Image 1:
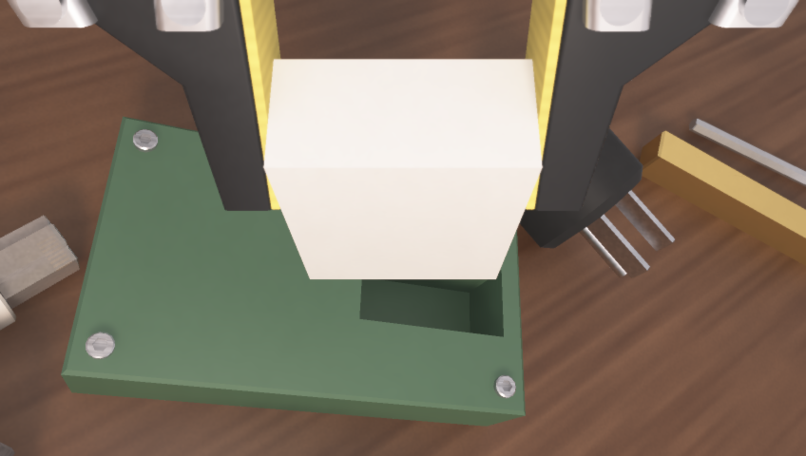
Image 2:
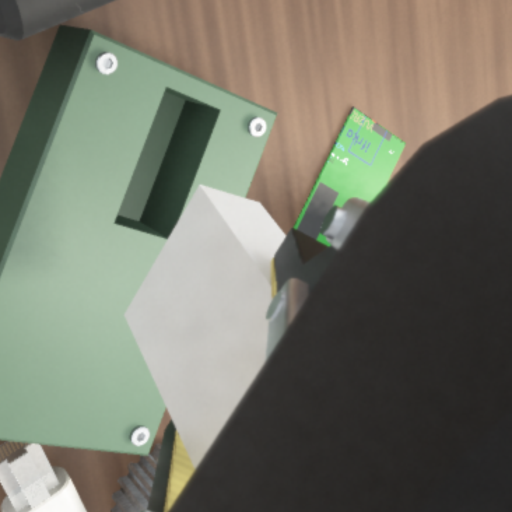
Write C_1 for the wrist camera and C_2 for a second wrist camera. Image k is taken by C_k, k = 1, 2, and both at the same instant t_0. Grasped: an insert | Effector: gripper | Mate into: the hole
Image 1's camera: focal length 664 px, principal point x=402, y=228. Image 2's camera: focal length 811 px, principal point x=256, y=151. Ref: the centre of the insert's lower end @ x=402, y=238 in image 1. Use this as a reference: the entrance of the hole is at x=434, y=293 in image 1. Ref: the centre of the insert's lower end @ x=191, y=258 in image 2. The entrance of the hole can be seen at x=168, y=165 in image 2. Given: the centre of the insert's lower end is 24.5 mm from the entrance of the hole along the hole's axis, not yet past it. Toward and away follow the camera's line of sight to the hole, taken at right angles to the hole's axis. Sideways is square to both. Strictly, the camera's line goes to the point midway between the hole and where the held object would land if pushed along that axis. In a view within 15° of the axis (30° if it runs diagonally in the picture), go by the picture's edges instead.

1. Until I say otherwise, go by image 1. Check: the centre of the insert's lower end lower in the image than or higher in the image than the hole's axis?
Higher

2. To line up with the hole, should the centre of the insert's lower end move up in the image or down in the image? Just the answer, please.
Down

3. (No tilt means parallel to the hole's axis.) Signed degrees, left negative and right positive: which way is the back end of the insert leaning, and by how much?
-19°

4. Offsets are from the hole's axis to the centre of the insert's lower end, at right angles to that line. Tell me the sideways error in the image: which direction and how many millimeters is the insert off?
Left, 16.0 mm

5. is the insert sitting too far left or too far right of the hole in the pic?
too far left

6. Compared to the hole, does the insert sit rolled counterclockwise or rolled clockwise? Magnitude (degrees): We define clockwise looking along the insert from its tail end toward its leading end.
Counterclockwise, 2°

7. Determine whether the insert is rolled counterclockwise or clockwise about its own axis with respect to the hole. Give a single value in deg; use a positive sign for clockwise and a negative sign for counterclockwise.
-2
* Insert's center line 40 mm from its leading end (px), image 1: x=402, y=122
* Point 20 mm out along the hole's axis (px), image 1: x=472, y=263
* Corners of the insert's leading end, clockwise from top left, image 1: x=314, y=199, x=491, y=199, x=496, y=279, x=309, y=279
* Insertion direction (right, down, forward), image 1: [-0.33, 0.38, 0.86]
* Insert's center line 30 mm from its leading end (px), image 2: x=251, y=356
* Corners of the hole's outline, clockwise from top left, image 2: x=166, y=86, x=220, y=109, x=171, y=240, x=113, y=223
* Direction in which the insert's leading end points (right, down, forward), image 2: [-0.42, -0.49, 0.76]
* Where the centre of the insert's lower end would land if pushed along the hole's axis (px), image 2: x=141, y=228
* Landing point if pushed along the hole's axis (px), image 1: x=365, y=279
